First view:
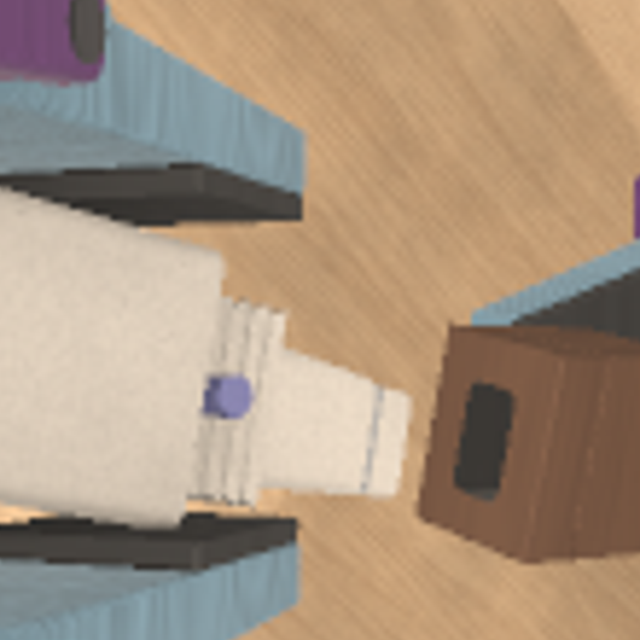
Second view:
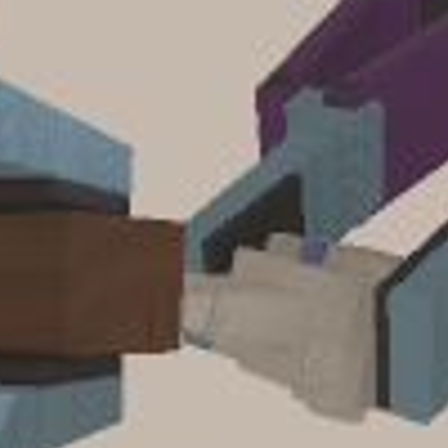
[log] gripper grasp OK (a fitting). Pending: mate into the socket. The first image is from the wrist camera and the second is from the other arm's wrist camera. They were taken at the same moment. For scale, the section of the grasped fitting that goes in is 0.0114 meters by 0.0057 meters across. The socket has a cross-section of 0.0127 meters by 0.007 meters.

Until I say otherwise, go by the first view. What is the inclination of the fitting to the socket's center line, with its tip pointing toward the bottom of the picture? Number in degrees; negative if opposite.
11
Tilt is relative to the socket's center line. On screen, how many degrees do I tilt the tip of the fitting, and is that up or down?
11°, up
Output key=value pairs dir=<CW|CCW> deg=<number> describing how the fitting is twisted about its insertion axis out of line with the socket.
dir=CCW deg=13
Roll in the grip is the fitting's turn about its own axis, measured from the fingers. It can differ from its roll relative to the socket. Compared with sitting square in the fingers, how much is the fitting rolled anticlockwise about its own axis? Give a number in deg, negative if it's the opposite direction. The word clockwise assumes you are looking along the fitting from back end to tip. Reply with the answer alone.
0
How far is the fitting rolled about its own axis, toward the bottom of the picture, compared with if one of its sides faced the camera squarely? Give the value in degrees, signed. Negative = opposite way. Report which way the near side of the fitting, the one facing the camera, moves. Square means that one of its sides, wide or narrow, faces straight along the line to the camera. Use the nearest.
-6
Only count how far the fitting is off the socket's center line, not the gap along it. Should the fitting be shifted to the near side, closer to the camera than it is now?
Yes
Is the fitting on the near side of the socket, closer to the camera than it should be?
No
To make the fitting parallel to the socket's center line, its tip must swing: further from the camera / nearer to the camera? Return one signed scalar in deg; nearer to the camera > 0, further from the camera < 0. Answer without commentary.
-1
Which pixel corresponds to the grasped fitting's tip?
[387, 445]
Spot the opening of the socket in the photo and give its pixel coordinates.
[483, 441]
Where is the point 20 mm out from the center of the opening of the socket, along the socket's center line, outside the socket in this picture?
[348, 445]
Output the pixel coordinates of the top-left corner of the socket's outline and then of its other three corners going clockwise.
[471, 378], [517, 393], [496, 505], [451, 487]
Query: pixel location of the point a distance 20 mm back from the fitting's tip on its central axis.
[241, 412]
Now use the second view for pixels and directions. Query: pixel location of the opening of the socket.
[116, 285]
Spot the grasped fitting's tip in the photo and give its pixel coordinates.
[162, 302]
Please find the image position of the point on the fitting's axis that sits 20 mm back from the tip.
[253, 312]
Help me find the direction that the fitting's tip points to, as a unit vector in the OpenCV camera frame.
[-0.80, -0.05, -0.60]
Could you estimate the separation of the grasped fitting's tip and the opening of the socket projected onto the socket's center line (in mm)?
12.2
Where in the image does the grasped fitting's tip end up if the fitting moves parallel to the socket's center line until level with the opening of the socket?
[111, 301]
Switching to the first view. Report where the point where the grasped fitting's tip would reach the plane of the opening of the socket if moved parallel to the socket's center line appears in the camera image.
[467, 442]
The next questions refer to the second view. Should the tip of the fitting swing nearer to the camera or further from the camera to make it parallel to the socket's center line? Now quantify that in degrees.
10° nearer
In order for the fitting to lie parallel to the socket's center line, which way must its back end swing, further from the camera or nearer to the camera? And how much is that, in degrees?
10° further
